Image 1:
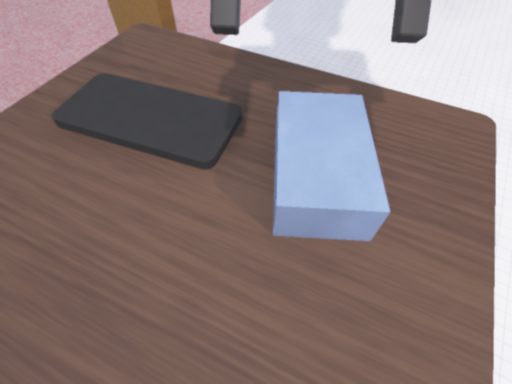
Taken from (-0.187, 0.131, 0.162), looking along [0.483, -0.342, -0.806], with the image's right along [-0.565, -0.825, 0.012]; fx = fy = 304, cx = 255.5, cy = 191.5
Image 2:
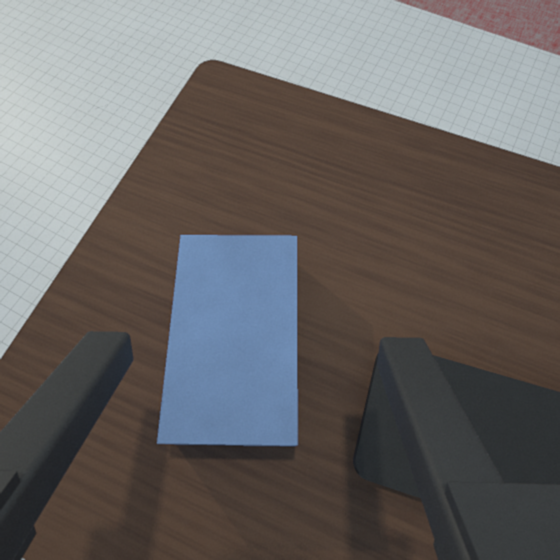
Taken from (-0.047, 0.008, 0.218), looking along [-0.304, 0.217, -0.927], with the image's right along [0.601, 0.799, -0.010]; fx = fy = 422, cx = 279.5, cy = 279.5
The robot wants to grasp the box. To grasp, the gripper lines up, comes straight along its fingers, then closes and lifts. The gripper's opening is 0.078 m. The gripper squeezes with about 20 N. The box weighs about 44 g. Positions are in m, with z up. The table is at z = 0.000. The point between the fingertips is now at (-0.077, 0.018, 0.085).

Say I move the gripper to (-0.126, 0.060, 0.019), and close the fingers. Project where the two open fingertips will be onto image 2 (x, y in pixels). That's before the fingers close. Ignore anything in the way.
(197, 252) and (347, 255)

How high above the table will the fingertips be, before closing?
0.019 m

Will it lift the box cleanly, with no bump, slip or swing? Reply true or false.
false
